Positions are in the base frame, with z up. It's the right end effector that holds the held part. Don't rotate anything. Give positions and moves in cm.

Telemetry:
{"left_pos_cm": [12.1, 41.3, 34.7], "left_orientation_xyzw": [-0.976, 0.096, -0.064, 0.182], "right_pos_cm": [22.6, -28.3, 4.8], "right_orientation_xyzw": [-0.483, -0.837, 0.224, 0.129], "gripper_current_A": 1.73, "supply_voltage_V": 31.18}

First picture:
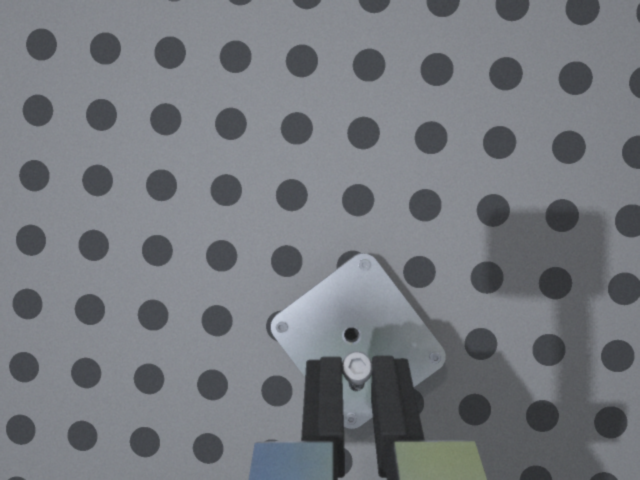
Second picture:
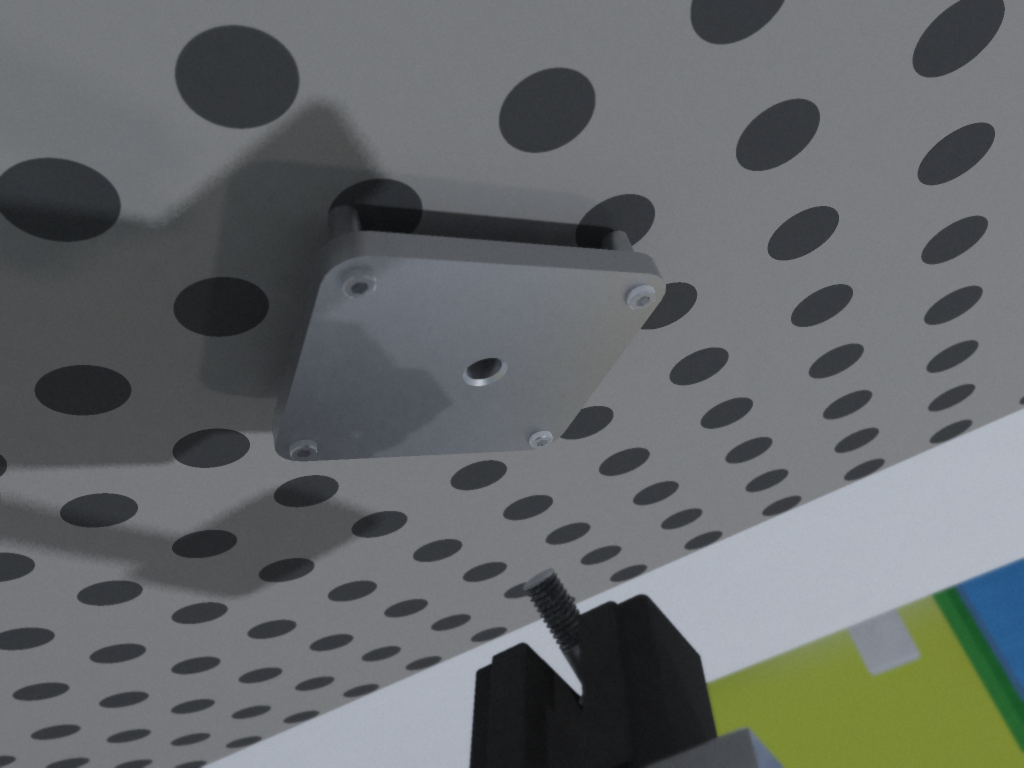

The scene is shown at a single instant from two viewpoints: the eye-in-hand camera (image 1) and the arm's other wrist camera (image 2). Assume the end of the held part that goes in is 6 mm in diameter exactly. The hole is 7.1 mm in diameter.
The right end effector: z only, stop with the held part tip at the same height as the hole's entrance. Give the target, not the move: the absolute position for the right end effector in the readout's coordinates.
[22.6, -28.3, 0.5]

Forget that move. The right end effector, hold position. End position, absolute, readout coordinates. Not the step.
[22.6, -28.3, 4.8]

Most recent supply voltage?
31.18 V
